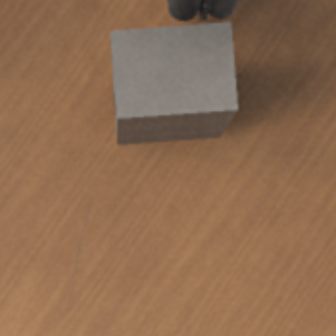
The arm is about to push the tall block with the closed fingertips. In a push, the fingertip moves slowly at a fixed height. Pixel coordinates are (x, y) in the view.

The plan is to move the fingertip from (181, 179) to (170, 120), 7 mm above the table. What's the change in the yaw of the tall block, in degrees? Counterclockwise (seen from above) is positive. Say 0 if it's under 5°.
0
